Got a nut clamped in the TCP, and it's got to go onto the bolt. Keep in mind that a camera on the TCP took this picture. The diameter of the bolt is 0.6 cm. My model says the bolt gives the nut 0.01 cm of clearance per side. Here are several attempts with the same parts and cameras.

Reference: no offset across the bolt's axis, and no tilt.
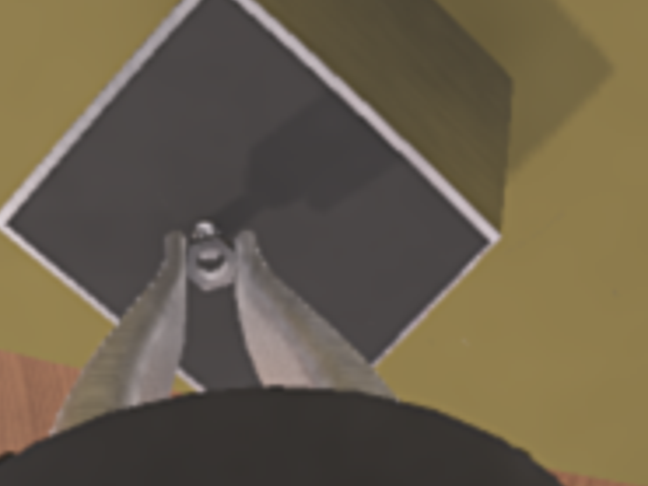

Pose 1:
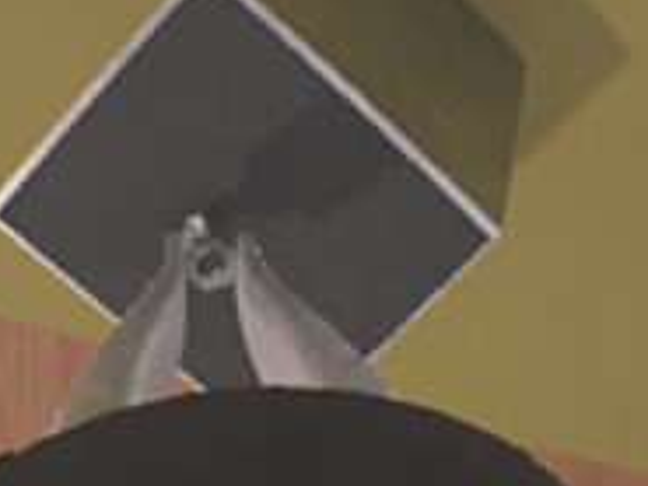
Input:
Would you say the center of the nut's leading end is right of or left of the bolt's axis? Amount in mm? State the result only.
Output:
right, 2.8 mm

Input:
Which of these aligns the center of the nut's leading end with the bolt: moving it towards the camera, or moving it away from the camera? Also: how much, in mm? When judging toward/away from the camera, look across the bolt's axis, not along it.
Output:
towards, 1.2 mm
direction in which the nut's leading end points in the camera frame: [0.00, -0.28, 0.96]

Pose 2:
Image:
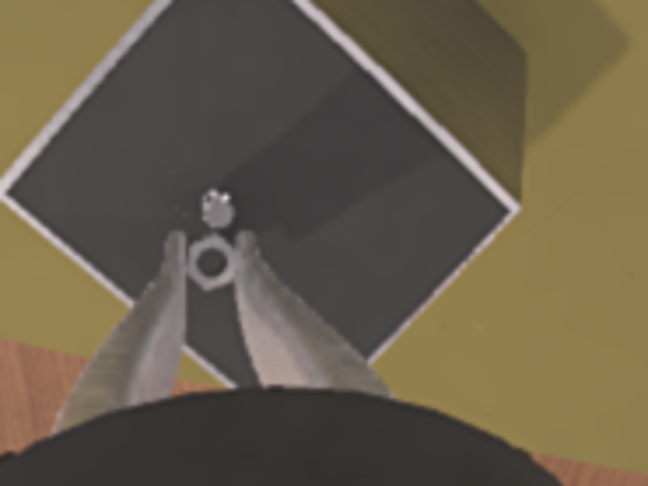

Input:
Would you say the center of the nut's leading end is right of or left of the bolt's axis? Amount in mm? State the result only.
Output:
left, 1.8 mm

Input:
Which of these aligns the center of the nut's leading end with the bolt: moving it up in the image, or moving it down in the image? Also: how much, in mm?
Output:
up, 8.7 mm
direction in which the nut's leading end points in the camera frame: [-0.06, -0.19, 0.98]

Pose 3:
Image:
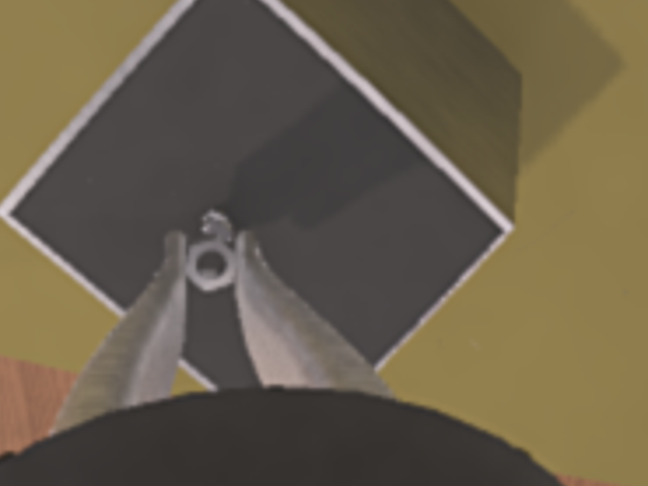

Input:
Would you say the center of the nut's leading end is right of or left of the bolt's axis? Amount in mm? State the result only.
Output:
left, 1.7 mm

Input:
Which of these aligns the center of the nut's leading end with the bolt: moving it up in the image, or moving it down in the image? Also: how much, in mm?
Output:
up, 3.5 mm
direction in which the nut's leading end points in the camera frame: [0.01, -0.31, 0.95]

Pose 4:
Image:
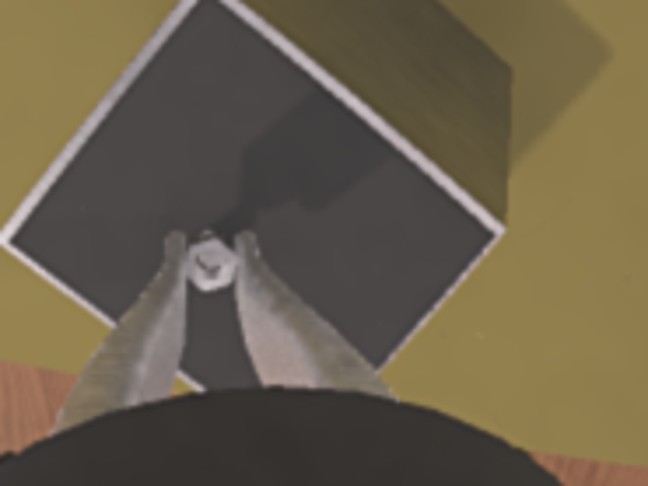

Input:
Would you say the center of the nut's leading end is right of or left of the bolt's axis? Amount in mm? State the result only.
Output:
left, 0.5 mm

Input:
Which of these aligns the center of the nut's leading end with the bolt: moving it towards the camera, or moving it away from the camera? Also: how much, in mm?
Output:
away, 1.7 mm
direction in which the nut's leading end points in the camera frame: [0.05, -0.32, 0.95]

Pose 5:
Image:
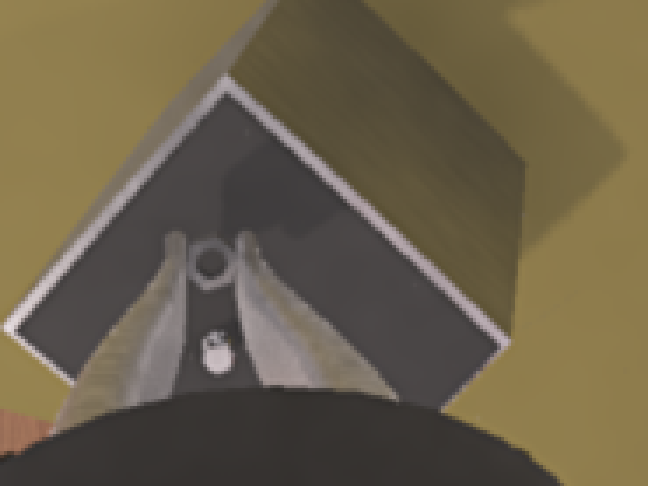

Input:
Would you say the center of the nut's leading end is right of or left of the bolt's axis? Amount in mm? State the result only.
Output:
left, 0.3 mm

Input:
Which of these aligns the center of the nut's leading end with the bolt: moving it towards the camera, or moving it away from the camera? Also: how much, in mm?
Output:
away, 22.6 mm
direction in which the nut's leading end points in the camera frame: [0.01, -0.26, 0.96]

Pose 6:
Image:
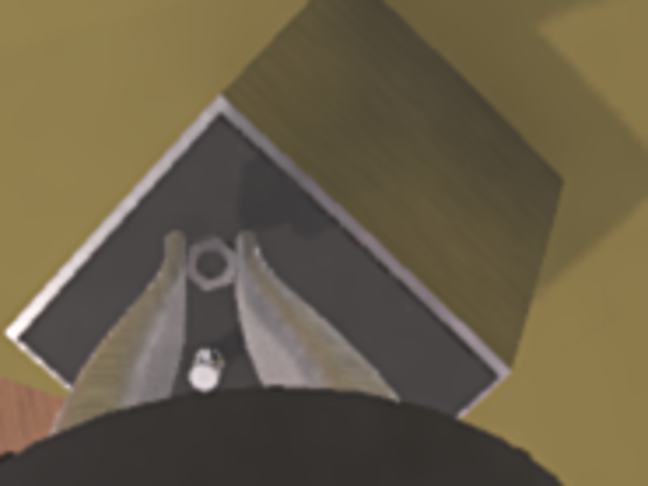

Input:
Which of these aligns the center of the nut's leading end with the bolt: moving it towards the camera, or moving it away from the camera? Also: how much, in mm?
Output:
away, 26.4 mm
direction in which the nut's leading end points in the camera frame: [0.00, -0.28, 0.96]

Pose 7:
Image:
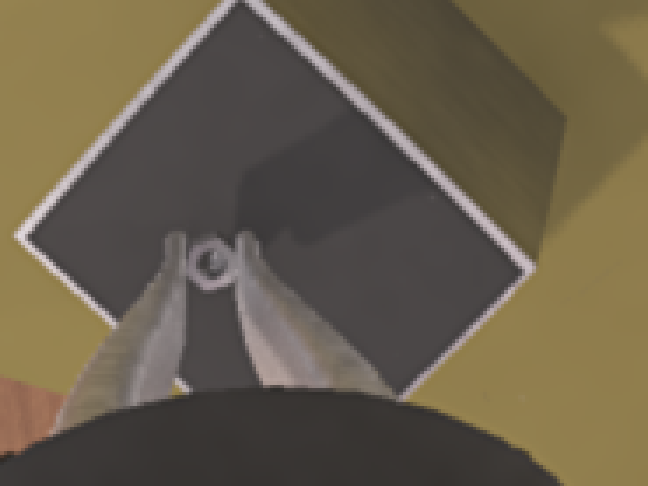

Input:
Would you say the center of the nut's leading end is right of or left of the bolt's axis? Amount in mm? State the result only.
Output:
left, 2.9 mm

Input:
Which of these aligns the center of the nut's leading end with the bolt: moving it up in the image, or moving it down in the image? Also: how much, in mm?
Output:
down, 2.0 mm
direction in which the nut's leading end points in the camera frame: [-0.05, -0.31, 0.95]
